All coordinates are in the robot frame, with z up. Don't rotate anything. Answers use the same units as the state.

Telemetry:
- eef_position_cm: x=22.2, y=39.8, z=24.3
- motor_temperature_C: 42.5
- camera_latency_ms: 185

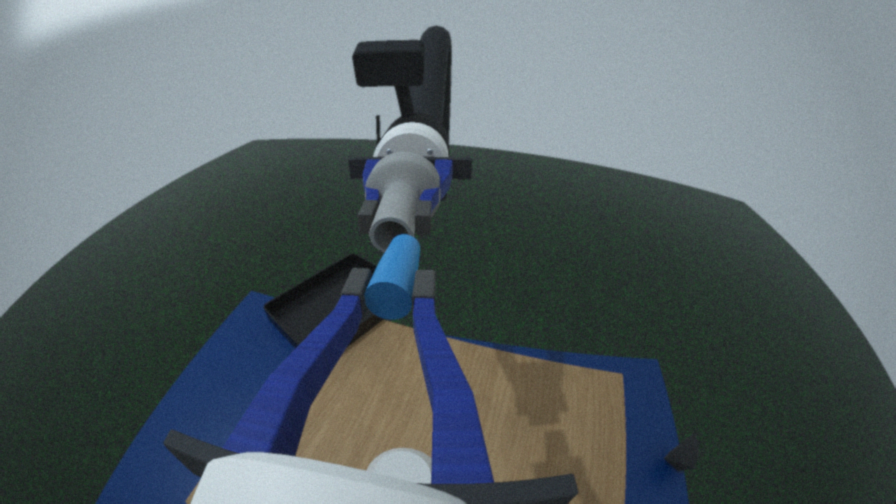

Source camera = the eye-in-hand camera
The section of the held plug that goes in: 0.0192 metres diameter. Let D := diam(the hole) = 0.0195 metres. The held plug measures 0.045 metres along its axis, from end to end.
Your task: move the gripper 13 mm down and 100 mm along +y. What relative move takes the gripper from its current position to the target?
x=0.0, y=10.0, z=-1.3
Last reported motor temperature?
42.5 C
